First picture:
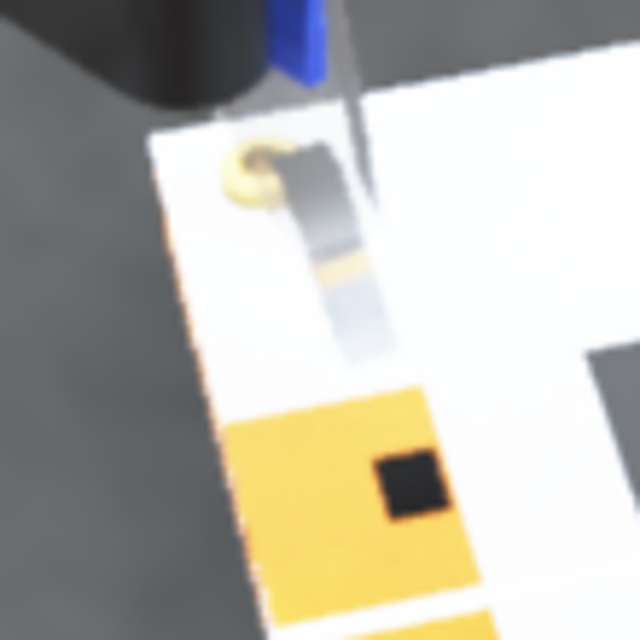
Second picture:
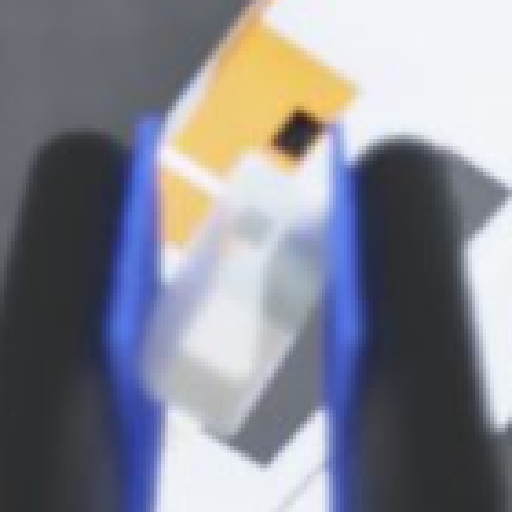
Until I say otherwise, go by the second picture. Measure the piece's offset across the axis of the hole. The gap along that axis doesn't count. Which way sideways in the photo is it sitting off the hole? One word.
left

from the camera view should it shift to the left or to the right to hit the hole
to the right

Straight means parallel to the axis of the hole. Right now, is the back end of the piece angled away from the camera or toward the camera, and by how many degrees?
Toward the camera, 21 degrees

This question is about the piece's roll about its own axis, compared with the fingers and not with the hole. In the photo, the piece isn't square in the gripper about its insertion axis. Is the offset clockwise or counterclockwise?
Clockwise
